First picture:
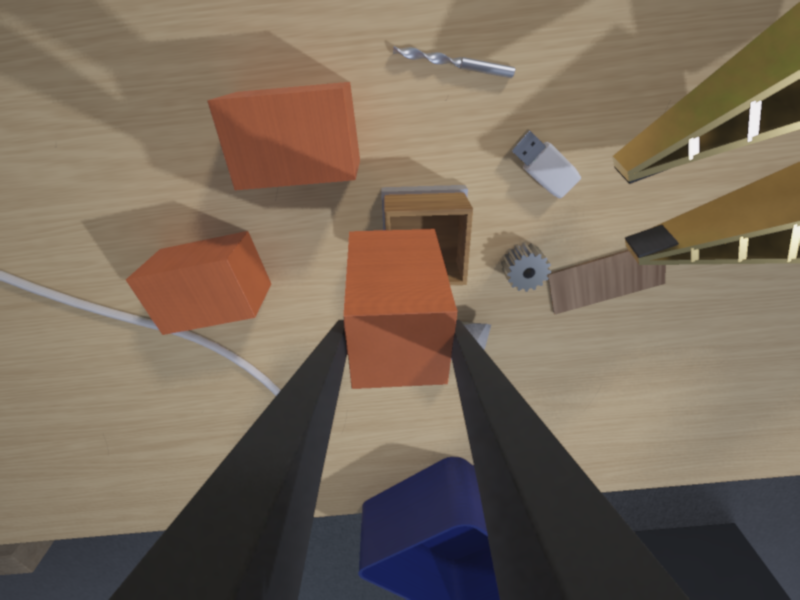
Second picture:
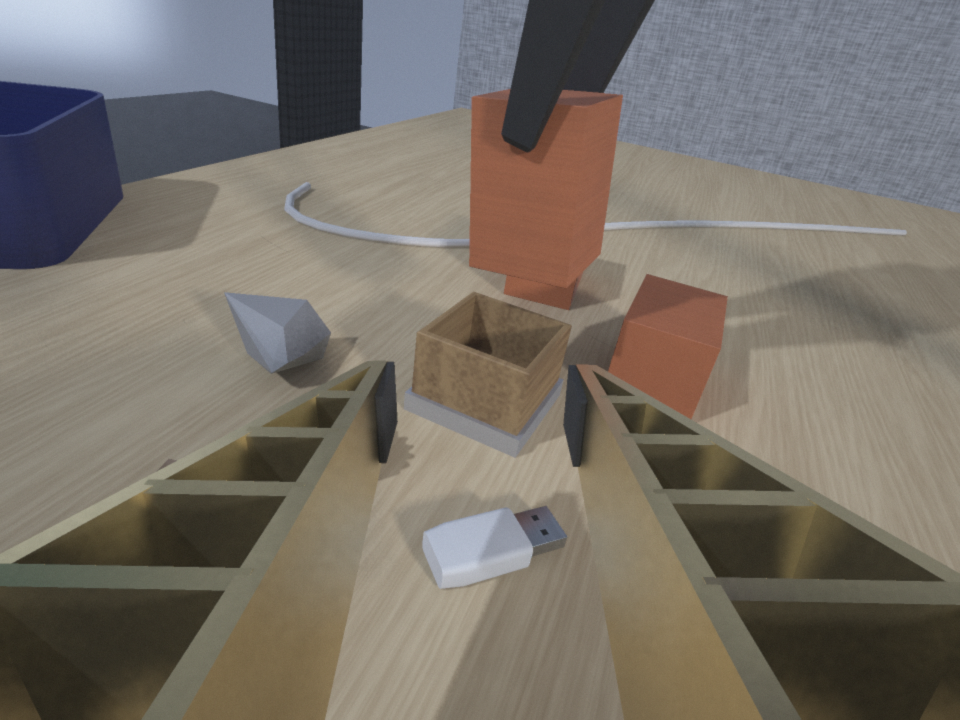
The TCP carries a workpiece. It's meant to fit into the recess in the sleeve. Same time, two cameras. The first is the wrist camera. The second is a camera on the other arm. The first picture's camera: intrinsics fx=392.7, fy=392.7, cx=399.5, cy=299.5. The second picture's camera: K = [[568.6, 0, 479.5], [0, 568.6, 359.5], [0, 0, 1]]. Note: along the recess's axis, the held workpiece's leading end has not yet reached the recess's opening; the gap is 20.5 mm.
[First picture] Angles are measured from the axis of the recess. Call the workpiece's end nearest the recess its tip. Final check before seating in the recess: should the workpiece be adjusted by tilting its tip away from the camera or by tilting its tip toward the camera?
It should be adjusted by tilting its tip 6° away from the camera.
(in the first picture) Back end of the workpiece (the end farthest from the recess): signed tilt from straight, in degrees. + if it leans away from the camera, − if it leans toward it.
6°
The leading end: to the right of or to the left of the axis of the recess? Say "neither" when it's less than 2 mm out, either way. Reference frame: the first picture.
Left
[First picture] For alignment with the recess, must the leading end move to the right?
Yes
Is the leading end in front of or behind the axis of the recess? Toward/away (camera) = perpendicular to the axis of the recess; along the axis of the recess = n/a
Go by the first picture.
In front
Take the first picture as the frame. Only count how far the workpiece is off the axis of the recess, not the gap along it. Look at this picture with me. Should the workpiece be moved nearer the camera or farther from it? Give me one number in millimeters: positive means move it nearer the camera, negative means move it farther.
-5.1 mm
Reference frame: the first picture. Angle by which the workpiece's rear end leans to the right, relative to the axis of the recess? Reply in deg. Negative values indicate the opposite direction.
1
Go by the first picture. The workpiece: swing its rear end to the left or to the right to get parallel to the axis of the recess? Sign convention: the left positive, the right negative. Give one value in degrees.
1
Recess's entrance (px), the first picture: [428, 250]
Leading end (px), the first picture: [392, 265]
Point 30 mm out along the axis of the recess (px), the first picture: [434, 281]
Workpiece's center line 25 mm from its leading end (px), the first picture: [395, 301]
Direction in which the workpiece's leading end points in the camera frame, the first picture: [-0.07, -0.62, 0.78]
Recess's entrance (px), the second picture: [498, 327]
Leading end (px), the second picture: [536, 260]
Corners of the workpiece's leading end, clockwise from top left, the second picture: [469, 267], [512, 237], [600, 254], [566, 288]
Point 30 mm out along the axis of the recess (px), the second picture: [512, 246]
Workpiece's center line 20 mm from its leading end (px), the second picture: [541, 203]
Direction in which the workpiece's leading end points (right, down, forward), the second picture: [-0.02, 0.85, 0.52]
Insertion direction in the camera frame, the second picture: [-0.13, 0.84, 0.53]
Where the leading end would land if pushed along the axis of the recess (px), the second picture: [526, 312]
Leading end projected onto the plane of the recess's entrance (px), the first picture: [391, 245]
